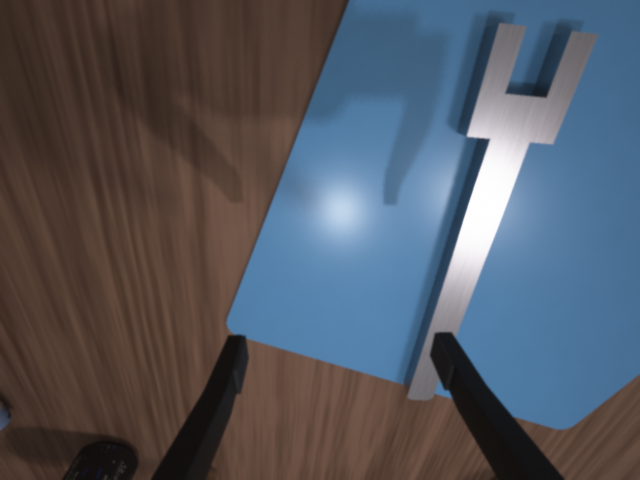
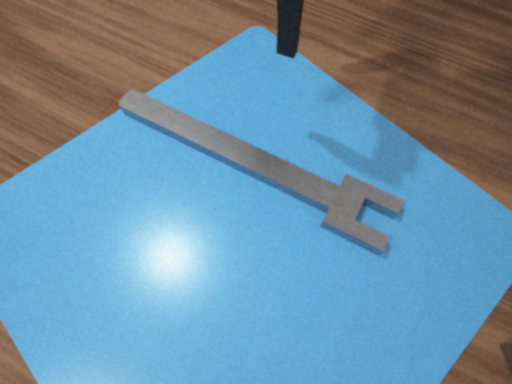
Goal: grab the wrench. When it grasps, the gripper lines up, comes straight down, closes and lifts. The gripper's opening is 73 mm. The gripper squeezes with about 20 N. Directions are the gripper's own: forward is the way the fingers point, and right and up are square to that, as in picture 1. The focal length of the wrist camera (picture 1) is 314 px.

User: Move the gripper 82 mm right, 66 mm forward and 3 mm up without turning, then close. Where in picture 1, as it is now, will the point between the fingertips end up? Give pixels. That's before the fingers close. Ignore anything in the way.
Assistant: [471, 254]

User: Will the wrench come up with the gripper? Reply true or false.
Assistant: false
